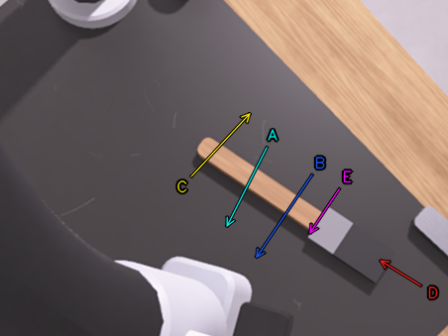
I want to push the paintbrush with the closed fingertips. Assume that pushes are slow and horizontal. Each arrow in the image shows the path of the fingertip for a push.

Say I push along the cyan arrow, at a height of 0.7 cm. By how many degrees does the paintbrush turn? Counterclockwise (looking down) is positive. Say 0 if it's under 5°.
34
